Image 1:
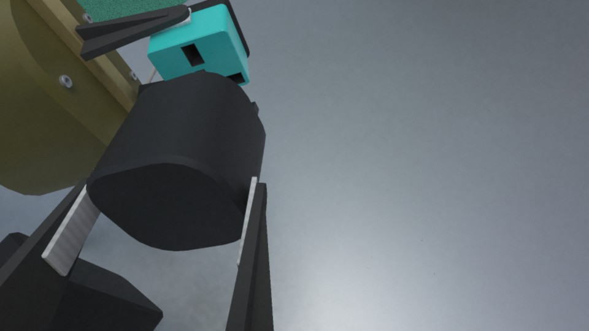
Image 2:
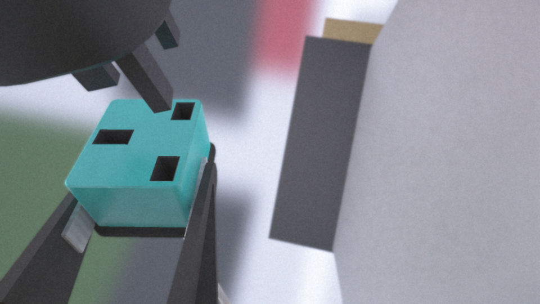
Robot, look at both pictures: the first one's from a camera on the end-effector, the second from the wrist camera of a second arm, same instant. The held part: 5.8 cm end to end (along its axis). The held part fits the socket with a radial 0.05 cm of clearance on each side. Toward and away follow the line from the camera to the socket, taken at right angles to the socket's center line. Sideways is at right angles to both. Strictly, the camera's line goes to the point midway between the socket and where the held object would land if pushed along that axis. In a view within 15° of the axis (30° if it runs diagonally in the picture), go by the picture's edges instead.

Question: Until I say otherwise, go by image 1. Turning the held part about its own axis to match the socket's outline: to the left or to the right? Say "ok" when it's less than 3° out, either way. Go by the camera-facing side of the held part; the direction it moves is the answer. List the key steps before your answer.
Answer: Across its leading end, its midline runs from (184, 103) to (247, 85)
Matched to the socket, that would run from (182, 100) to (248, 87)
So it's rolled about 6° to the left
So: right
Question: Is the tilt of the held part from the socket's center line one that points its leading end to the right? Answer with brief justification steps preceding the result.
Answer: Leading end at (214, 94)
50 mm back along its center line: (179, 191)
If it were straight, that would be at (216, 203)
The difference has a component of 36.8 px to the left
At about 3.45 px/mm, that's 36.8 / 3.45 = 10.7 mm
Its back end leans asin(10.7 / 50) = 12° that way, so its leading end points to the right
So: yes
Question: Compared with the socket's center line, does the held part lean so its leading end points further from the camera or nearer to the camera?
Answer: further
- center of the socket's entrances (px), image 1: (201, 69)
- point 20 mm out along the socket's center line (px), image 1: (200, 102)
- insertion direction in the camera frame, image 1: [-0.15, -0.80, 0.59]
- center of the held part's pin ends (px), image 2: (133, 78)
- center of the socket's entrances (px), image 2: (140, 136)
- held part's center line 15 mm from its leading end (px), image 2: (94, 25)
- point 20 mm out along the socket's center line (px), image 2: (113, 74)
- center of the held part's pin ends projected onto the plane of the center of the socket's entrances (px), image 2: (151, 124)
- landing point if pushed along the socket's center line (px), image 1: (214, 69)
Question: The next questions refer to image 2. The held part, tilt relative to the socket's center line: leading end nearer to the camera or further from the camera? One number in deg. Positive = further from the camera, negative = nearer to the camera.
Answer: 3
